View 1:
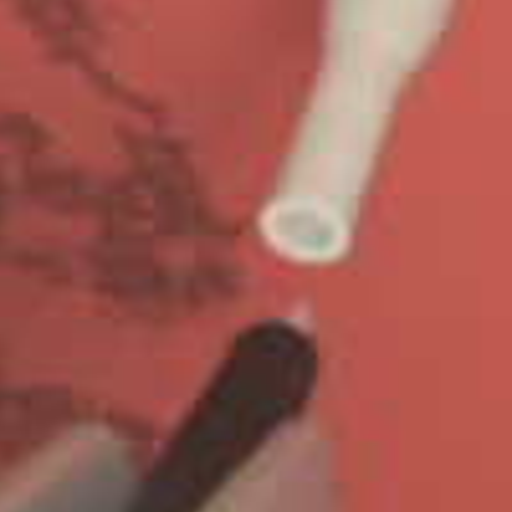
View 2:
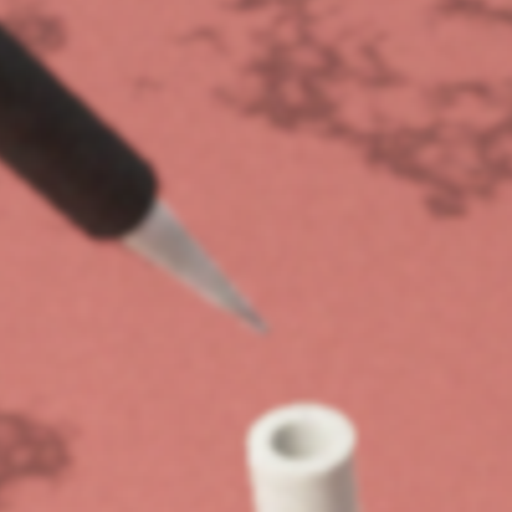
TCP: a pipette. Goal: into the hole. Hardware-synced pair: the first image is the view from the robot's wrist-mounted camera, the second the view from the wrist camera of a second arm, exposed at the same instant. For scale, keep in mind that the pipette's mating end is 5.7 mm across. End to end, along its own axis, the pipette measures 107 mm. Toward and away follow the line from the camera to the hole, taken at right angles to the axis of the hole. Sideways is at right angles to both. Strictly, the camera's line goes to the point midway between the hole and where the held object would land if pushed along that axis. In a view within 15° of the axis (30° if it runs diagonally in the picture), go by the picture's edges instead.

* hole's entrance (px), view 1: (304, 231)
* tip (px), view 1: (305, 304)
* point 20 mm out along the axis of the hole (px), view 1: (264, 343)
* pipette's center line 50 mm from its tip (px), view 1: (248, 412)
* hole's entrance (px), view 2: (300, 439)
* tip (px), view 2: (265, 331)
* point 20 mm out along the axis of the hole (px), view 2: (281, 275)
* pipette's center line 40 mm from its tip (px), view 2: (58, 145)
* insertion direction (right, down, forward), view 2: [0.13, 0.87, 0.48]
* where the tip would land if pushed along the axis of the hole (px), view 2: (277, 429)
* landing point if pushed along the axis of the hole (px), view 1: (329, 237)

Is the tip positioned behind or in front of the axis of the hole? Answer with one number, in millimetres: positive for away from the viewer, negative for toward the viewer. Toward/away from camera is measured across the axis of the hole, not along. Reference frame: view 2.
2.0

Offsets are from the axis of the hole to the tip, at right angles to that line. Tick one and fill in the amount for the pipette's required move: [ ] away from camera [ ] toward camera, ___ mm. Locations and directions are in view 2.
Toward camera, 2.0 mm

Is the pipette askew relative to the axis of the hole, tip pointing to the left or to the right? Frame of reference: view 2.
right

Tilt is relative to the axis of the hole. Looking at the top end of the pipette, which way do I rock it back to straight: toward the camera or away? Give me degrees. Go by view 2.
Away from the camera, 24°

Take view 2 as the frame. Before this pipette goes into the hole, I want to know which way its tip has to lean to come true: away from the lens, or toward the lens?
Toward the lens

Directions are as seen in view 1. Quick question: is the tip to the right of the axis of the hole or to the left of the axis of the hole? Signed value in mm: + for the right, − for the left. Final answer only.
2.9

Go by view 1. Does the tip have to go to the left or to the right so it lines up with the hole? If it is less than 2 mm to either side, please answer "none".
left
